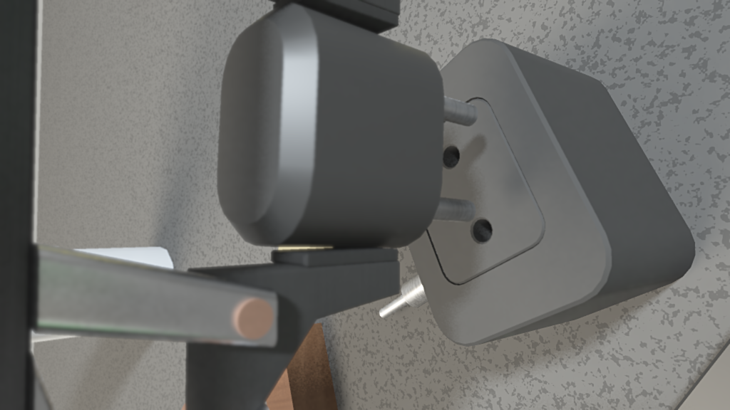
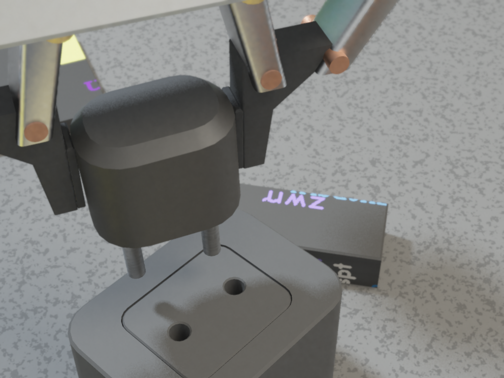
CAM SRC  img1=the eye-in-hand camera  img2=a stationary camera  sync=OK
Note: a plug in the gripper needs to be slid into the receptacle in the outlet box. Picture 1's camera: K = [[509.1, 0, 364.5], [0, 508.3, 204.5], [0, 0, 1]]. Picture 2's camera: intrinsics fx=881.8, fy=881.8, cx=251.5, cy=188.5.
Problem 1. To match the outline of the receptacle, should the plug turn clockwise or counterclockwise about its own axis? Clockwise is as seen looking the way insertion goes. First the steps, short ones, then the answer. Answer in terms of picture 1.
Across its tip, its midline runs from (468, 221) to (470, 105)
Matched to the receptacle, that would run from (490, 215) to (450, 116)
So it's rolled about 27° clockwise
Answer: counterclockwise

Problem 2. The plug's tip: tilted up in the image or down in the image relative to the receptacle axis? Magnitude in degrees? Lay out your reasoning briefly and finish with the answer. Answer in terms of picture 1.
Tip at (469, 163)
30 mm back along its center line: (351, 142)
If it were straight, that would be at (351, 149)
The difference has a component of 7.5 px up in the image
At about 6.29 px/mm, that's 7.5 / 6.29 = 1.2 mm
Its back end leans asin(1.2 / 30) = 2° that way, so its tip points down in the image
Answer: 2° down

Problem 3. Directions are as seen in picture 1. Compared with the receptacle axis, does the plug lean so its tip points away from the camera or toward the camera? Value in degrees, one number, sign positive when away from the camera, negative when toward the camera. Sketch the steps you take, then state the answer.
Tip at (469, 163)
30 mm back along its center line: (351, 142)
If it were straight, that would be at (351, 149)
The difference has a component of 1.2 px away from the camera
At about 3.92 px/mm, that's 1.2 / 3.92 = 0.3 mm
Its back end leans asin(0.3 / 30) = 1° that way, so its tip points toward the camera
Answer: -1

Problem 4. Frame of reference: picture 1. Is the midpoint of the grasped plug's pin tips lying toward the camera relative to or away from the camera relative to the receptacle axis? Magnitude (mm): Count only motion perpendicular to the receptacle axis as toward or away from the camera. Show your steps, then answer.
Picture 1: tip at (469, 163), receptacle at (465, 192)
Picture 2: tip at (174, 261), receptacle at (207, 308)
Let g be the gap along the axis, d the offset away from picture 1's camera, and s the offset downward in picture 1
s ≈ -6.2 mm
In picture 1 it looks -0.5 mm out along the axis: 0.62 g + 0.78 d + 0.03 s = -0.5
In picture 2 it looks 11.7 mm out along the axis: 0.61 g - 0.78 d + 0.11 s = 11.7
Solving: g = 9.8 mm, d = -8.2 mm
Answer: 8.2 mm toward

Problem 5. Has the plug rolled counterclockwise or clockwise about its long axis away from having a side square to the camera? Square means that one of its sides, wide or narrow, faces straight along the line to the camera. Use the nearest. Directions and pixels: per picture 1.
counterclockwise

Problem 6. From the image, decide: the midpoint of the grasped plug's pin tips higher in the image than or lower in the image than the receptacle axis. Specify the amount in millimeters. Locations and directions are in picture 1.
6.2 mm higher

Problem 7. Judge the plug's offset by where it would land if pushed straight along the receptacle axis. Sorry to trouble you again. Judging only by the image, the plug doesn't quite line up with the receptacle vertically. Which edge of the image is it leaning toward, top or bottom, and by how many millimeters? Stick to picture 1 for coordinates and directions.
Top, 6.2 mm
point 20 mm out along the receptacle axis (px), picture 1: (401, 188)
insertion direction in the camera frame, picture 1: [0.76, 0.02, 0.65]
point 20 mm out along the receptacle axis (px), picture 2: (204, 254)
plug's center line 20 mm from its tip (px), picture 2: (165, 205)
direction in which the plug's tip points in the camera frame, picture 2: [0.04, 0.70, 0.71]
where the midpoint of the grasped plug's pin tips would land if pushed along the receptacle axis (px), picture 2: (177, 287)
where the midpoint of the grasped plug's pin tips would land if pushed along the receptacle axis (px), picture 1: (498, 166)

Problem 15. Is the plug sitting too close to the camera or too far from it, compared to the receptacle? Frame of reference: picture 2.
Too far

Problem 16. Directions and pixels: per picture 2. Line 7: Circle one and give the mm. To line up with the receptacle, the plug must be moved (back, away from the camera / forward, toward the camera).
Forward, toward the camera, 7.4 mm
